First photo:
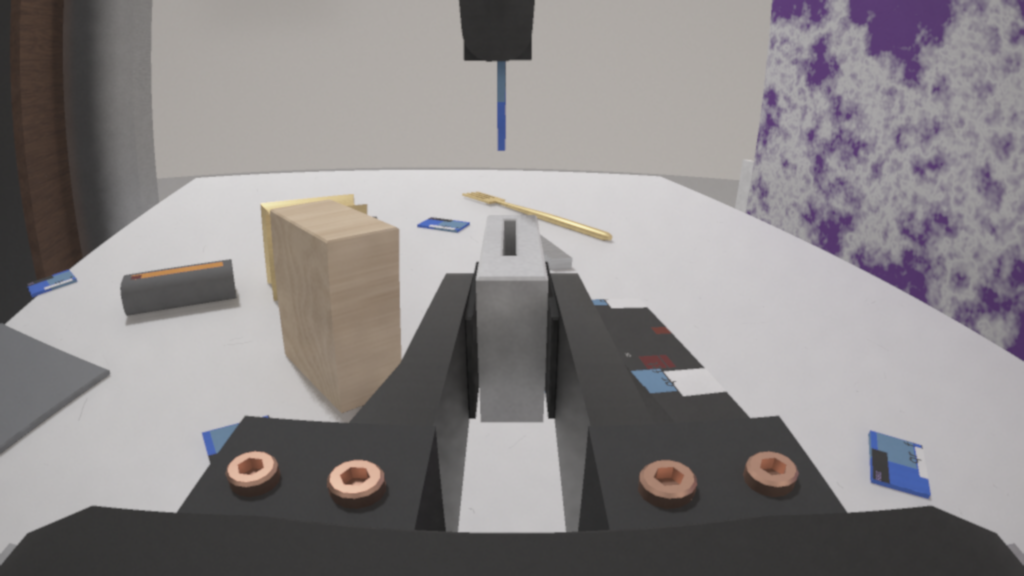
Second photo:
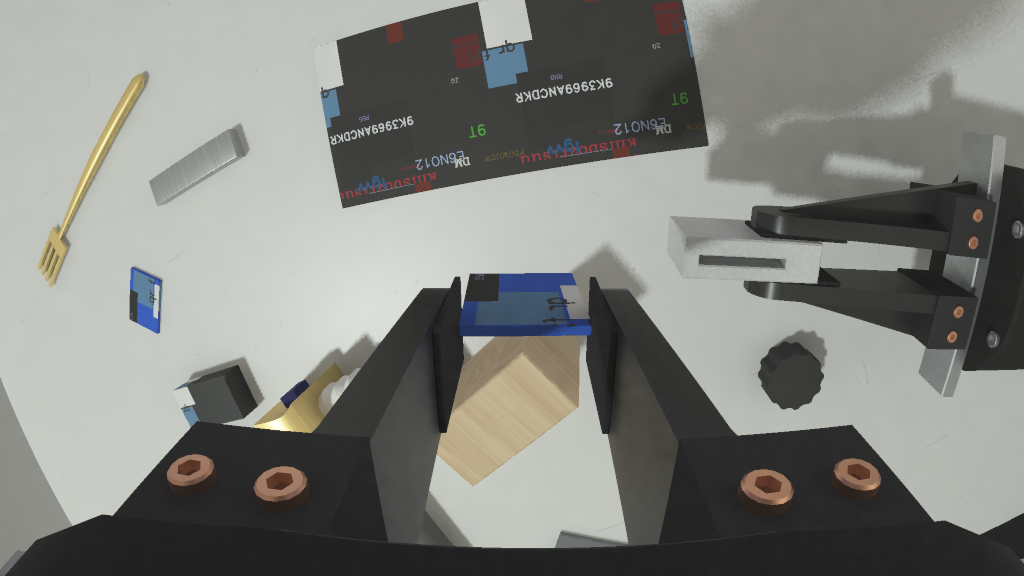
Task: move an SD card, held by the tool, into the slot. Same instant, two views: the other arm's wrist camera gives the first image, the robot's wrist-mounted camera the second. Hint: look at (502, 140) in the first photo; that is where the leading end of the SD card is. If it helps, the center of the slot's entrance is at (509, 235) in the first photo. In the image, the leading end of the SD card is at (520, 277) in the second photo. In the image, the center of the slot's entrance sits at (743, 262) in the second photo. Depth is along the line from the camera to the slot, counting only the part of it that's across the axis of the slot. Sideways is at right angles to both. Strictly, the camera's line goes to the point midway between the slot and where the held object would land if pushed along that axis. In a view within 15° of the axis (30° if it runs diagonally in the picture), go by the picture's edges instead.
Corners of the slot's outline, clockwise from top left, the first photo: (504, 219), (515, 219), (516, 255), (502, 255)
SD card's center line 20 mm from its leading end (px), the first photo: (501, 73)
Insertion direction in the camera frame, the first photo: [0.00, 0.93, 0.38]
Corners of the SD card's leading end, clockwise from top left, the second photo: (469, 273), (571, 272), (571, 281), (470, 281)
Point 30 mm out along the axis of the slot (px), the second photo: (783, 302)
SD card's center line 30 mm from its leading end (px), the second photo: (525, 326)
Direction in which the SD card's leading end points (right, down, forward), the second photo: [-0.01, -0.32, 0.95]
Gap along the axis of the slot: 12 mm
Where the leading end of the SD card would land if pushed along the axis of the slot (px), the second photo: (525, 263)
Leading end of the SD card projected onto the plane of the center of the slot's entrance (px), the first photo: (502, 180)

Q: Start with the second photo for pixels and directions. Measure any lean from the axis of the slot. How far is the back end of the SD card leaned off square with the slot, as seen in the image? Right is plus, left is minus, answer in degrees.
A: 7°

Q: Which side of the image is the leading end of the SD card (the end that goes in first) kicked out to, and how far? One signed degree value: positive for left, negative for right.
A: 7°
